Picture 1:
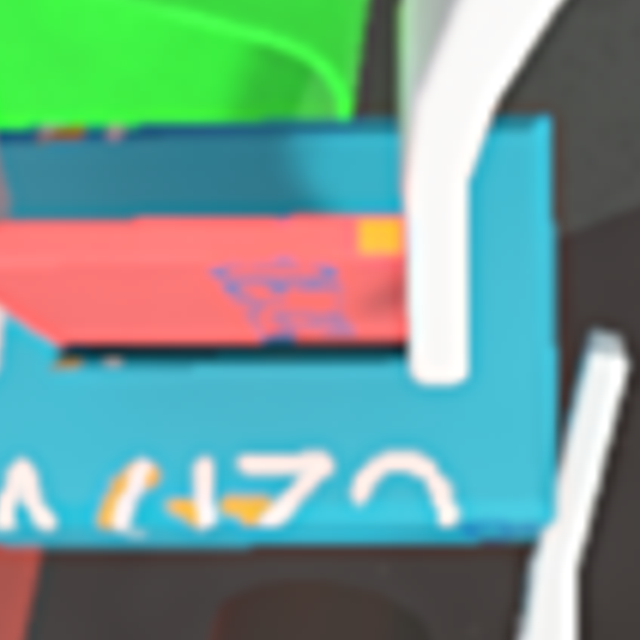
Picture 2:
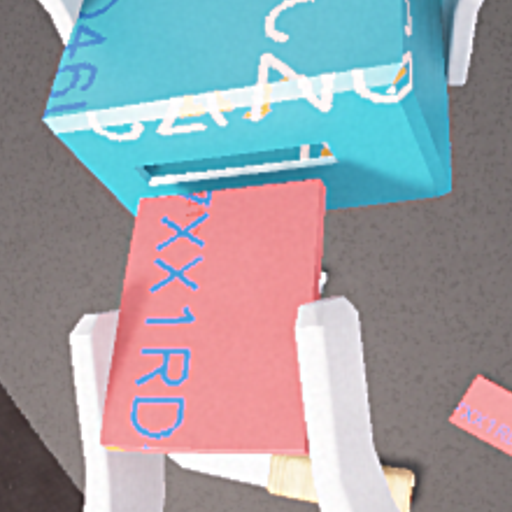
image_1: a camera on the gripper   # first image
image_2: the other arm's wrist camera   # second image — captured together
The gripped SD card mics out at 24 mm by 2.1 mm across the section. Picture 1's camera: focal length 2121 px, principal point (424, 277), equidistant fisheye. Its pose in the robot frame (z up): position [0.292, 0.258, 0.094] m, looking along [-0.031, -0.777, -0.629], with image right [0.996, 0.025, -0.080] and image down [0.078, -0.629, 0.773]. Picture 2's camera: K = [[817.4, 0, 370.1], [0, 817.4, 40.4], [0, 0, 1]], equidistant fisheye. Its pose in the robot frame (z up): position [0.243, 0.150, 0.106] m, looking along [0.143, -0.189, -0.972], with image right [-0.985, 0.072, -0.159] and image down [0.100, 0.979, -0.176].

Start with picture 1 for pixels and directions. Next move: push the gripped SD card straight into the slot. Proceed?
Yes. It's lined up and straight, so guide it straight in.
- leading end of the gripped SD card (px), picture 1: (234, 324)
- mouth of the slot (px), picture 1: (240, 332)
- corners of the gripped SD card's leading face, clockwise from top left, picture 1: (54, 311), (417, 305), (418, 337), (53, 343)
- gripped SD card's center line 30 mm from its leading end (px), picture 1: (172, 246)
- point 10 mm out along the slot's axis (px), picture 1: (224, 311)
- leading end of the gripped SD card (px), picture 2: (229, 193)
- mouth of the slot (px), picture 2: (233, 165)
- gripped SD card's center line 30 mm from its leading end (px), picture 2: (201, 434)
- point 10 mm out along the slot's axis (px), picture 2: (223, 237)
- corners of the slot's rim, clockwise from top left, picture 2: (139, 169), (324, 146), (333, 160), (151, 182)
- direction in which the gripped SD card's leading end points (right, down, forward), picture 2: [0.02, -0.76, 0.65]
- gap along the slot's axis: 4.0 mm
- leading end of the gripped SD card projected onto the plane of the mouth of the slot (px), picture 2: (233, 165)
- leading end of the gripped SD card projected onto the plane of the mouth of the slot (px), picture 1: (240, 332)

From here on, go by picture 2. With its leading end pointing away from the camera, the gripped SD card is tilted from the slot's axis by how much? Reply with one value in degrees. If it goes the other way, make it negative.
0.0
